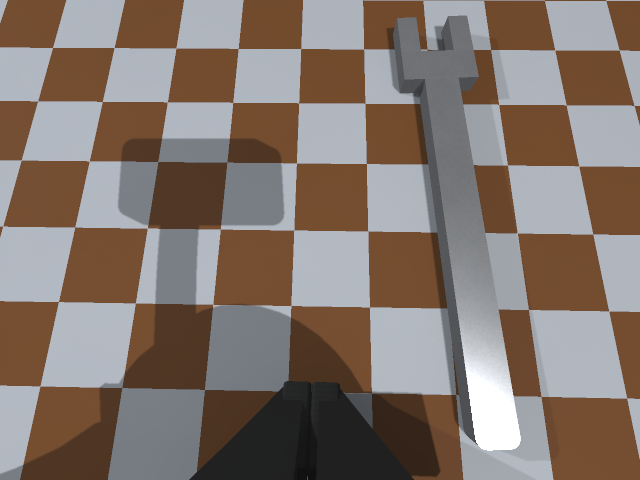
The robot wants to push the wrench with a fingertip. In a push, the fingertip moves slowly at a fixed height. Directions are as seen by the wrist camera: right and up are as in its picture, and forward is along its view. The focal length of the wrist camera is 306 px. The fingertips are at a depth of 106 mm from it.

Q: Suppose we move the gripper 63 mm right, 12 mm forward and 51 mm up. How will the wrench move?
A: It slides, and turns counterclockwise by about 15° (seen from above).

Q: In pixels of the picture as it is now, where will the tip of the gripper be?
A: (477, 245)

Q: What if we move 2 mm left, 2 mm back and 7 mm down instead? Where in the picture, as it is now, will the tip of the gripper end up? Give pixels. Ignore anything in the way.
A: (304, 416)

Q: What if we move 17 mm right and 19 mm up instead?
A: (360, 336)
